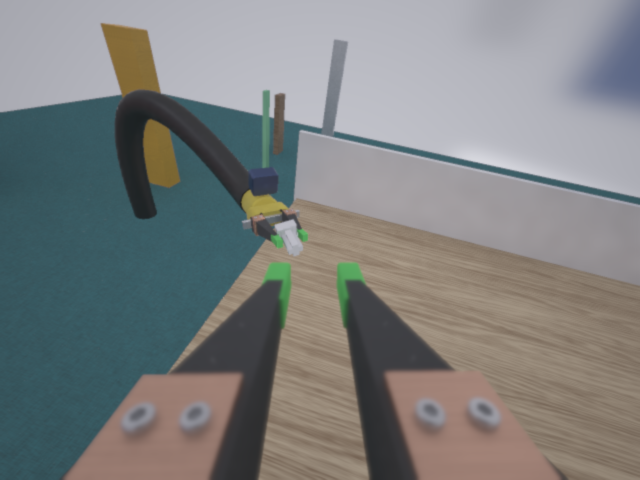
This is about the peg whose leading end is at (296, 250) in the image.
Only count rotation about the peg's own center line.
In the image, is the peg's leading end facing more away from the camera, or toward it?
Toward
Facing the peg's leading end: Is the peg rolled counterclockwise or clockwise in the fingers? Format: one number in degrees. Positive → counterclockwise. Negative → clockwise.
9
